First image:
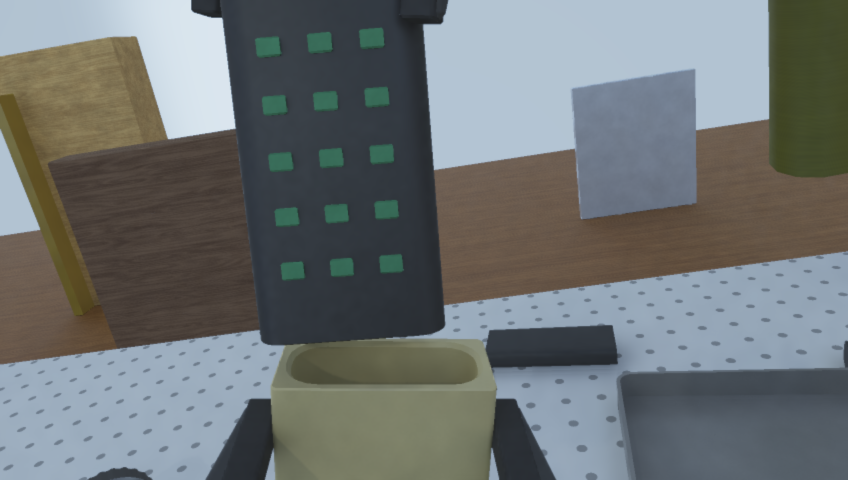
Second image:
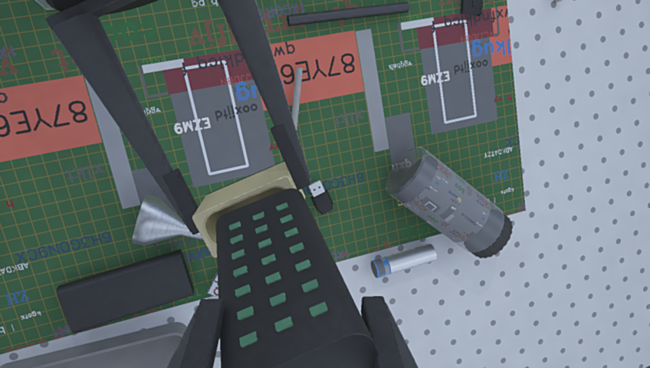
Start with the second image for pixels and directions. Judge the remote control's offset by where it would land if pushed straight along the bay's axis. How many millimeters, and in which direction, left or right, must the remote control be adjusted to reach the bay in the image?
5.2 mm, left

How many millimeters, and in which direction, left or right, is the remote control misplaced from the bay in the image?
5.2 mm, right

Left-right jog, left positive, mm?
5.2 mm

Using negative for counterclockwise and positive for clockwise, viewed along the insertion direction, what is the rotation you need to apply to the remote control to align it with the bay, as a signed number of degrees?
-4°

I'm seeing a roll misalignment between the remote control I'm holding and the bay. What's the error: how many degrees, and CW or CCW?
4° CW

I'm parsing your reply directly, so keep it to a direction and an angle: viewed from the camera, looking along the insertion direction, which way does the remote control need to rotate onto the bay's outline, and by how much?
counterclockwise 4°

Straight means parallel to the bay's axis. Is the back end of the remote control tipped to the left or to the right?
right

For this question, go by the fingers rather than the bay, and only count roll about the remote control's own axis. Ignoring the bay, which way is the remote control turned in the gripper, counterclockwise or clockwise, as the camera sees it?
It's turned counterclockwise in the gripper.

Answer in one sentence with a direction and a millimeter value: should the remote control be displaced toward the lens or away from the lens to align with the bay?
It should be displaced 5.6 mm away from the lens.

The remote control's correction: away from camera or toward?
Away from the camera.

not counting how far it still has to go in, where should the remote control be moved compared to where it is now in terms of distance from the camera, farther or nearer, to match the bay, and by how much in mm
farther, 5.6 mm

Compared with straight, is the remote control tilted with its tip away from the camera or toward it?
It's tilted with its tip toward the camera.
